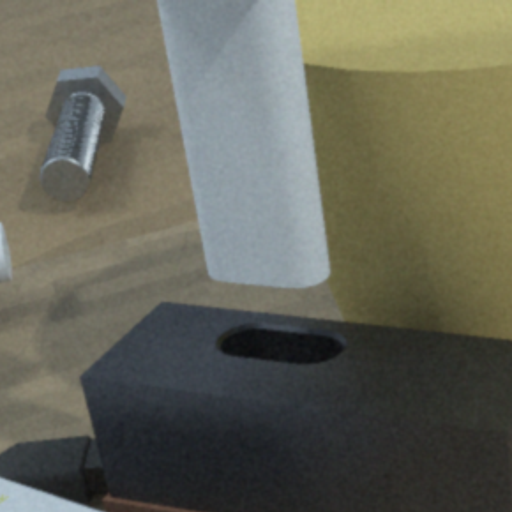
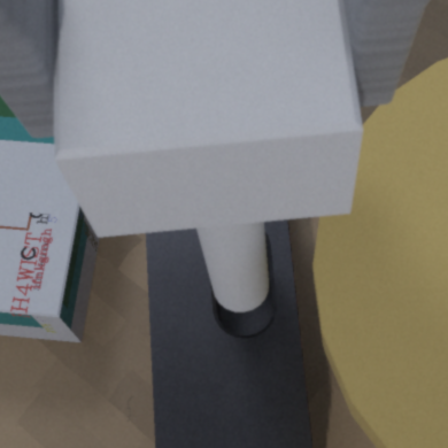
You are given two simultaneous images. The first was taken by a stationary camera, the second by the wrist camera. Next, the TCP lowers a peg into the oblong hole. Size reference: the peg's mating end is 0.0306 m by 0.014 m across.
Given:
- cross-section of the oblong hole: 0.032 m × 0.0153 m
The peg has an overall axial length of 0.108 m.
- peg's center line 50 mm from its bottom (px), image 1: (235, 63)
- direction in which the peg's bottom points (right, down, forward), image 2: [0.05, 0.38, 0.92]
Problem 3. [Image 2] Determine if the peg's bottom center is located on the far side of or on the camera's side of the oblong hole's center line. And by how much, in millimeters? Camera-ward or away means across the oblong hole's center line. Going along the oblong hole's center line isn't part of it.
0 mm
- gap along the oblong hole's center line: 20 mm
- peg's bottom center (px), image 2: (238, 253)
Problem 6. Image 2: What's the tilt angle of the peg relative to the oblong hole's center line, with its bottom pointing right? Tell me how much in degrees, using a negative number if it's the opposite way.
0.0
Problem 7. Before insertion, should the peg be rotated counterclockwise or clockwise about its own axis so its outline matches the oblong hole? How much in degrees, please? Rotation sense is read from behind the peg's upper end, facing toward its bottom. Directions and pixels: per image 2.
0.0°
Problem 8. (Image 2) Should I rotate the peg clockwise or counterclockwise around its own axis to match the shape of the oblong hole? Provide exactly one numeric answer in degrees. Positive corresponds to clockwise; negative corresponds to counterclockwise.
0.0
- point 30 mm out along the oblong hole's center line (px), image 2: (236, 239)
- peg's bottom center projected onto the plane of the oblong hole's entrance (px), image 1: (280, 343)
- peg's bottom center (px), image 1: (268, 271)
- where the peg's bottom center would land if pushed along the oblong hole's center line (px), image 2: (242, 276)
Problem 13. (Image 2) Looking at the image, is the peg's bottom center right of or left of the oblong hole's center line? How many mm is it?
0 mm
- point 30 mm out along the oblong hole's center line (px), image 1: (263, 231)
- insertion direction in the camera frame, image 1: [0.06, 0.84, 0.54]
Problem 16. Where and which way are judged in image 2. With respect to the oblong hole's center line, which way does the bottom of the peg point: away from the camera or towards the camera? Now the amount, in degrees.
towards, 0.2°
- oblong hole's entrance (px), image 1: (280, 343)
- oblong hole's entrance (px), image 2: (242, 277)
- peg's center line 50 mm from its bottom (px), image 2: (224, 173)
